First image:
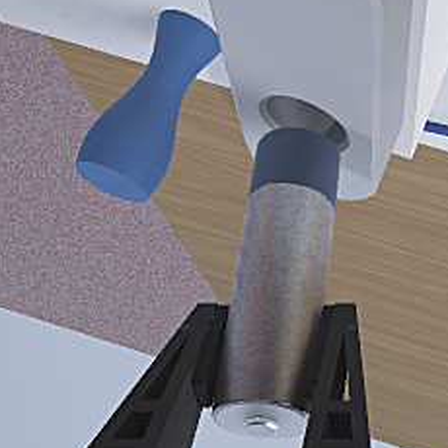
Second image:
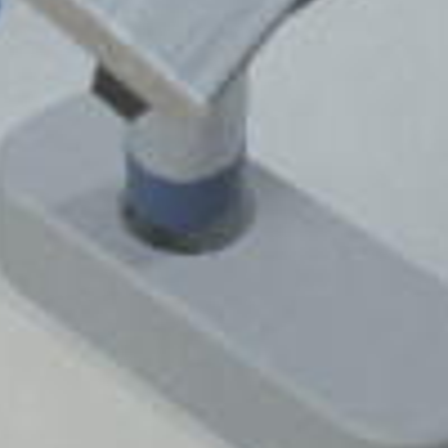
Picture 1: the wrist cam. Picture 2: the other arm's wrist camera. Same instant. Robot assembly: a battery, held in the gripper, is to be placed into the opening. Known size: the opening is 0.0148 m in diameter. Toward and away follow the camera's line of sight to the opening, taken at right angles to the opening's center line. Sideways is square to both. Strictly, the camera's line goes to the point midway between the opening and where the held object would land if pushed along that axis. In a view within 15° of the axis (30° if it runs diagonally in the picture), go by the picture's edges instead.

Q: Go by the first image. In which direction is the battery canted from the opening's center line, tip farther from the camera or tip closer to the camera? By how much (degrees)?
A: Farther, 16°

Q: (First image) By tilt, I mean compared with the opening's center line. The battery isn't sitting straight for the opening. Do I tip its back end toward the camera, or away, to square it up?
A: Away

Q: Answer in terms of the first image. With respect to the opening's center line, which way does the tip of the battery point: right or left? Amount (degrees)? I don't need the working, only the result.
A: Left, 12°

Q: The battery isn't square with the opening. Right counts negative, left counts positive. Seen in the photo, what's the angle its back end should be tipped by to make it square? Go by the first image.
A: 12°
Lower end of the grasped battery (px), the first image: [299, 153]
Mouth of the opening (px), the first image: [304, 125]
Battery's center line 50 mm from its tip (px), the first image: [262, 422]
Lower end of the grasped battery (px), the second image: [184, 179]
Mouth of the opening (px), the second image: [186, 208]
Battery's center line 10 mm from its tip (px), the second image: [185, 137]
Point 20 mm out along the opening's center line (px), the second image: [195, 79]
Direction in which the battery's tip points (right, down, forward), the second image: [0.04, 0.44, 0.90]
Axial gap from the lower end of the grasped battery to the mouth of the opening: 5.8 mm
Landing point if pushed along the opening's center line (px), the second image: [182, 215]
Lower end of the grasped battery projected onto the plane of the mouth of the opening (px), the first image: [311, 126]
